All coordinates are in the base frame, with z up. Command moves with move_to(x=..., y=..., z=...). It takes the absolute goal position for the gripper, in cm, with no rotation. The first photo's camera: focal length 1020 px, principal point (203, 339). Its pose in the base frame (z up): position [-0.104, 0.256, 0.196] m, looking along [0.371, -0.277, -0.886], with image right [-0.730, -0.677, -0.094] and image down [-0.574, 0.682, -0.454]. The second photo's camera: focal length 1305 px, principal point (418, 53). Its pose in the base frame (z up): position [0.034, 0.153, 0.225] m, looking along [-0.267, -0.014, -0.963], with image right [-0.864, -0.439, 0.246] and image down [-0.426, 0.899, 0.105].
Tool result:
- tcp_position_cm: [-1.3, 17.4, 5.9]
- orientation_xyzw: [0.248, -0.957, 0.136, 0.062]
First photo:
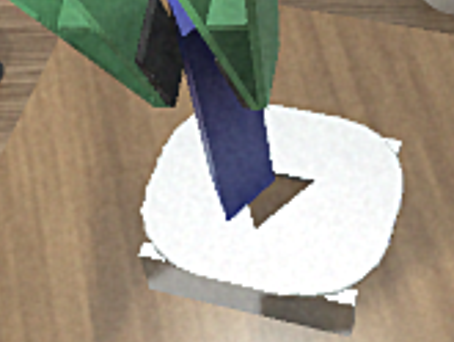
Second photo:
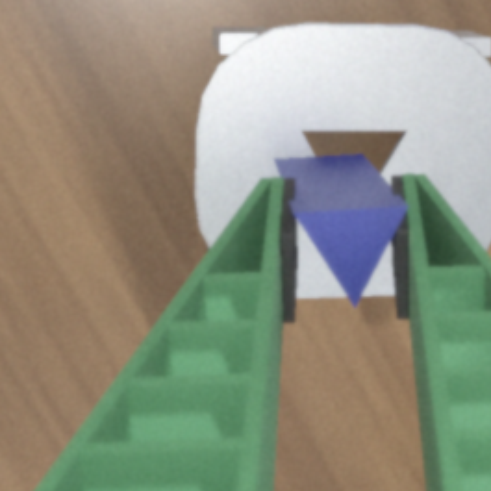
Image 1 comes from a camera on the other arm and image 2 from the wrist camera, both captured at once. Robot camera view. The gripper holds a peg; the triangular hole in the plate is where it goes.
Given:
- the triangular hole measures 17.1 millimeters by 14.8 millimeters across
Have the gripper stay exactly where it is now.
move_to(x=-1.3, y=17.4, z=5.9)

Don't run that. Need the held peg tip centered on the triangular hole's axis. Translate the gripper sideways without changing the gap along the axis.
move_to(x=-1.7, y=16.9, z=5.9)
